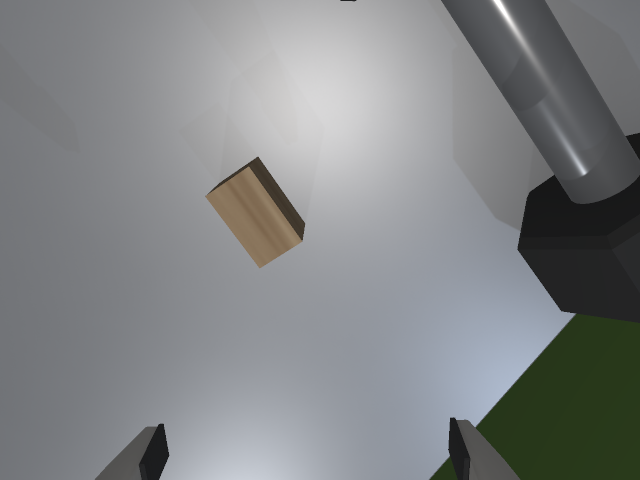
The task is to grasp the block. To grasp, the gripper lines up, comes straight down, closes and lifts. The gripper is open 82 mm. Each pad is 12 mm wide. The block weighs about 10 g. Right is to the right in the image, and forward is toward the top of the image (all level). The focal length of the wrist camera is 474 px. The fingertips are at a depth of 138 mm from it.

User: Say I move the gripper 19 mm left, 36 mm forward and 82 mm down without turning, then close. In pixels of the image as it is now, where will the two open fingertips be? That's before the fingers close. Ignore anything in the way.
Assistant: (176, 234) and (366, 227)

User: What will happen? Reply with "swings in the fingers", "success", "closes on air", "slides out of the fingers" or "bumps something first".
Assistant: success

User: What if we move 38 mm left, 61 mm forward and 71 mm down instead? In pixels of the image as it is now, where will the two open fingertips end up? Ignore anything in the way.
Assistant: (112, 183) and (319, 175)
